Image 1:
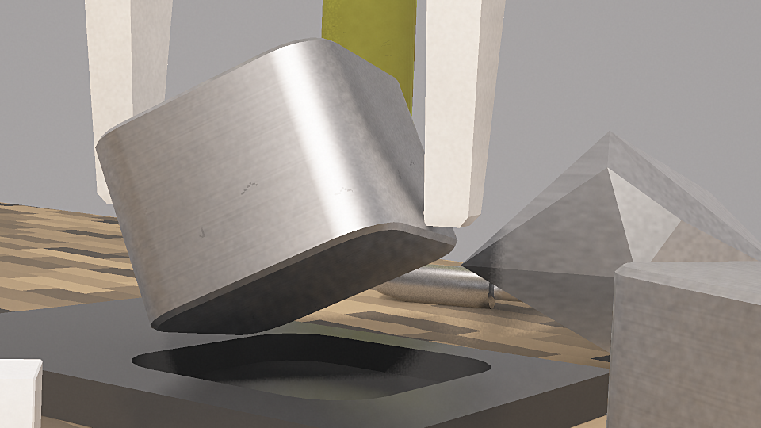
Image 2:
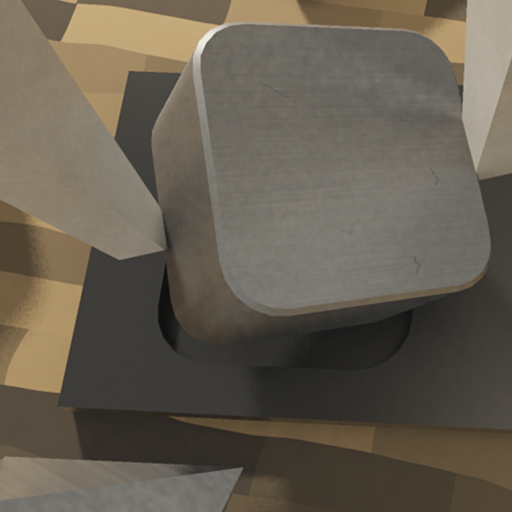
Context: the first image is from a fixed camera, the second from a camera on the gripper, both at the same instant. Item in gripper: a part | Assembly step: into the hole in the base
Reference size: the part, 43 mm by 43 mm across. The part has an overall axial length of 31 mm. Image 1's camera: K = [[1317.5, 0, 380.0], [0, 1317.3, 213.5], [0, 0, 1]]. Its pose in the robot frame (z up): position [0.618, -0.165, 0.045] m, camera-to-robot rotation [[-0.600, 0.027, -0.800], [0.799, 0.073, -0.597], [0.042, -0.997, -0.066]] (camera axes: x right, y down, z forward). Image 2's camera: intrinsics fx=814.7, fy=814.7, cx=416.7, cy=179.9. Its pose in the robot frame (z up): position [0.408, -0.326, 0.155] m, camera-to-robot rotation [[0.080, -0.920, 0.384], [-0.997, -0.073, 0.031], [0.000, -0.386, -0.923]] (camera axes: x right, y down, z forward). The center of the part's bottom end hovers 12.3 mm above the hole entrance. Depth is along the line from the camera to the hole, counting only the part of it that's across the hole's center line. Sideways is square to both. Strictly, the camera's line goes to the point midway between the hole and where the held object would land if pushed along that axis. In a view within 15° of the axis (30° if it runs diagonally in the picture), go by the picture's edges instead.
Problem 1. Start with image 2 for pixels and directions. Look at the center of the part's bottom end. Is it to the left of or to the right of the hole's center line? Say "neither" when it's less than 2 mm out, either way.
neither
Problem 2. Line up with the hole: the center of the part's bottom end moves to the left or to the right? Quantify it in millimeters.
0.6 mm left
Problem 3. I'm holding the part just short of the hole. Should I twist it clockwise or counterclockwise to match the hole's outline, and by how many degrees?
Clockwise, 16 degrees.
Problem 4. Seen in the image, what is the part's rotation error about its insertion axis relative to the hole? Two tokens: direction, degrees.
anticlockwise 16
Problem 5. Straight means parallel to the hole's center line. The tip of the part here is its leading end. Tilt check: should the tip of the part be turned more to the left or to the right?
right
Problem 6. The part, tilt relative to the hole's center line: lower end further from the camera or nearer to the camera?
further
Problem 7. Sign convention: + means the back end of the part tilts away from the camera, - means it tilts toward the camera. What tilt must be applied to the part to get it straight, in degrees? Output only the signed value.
+15
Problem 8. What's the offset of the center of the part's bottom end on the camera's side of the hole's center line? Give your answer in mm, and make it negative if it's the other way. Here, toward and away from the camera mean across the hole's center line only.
-1.1
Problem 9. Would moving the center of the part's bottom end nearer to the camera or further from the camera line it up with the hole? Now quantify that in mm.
1.1 mm nearer
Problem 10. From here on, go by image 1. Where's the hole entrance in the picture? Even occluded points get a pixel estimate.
[314, 362]
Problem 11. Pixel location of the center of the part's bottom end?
[312, 287]
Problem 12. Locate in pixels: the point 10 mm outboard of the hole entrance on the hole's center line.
[316, 301]
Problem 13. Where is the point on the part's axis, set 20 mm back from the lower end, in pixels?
[273, 173]
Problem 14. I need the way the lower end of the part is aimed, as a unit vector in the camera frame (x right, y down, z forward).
[0.33, 0.92, -0.23]
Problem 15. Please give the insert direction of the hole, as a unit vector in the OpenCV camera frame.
[-0.04, 1.00, 0.07]
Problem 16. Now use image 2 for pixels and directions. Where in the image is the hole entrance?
[292, 242]
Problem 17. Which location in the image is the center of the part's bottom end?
[283, 213]
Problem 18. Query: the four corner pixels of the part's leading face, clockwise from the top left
[150, 106], [366, 104], [407, 312], [181, 348]
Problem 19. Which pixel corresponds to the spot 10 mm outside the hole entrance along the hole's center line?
[284, 224]
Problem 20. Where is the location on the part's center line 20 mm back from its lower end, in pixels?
[325, 179]
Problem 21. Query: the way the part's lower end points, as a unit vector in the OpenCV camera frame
[-0.46, 0.30, 0.83]
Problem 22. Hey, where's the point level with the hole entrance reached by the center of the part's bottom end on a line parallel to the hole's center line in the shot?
[293, 235]
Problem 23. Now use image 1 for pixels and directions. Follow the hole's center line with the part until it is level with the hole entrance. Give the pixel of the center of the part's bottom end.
[309, 363]
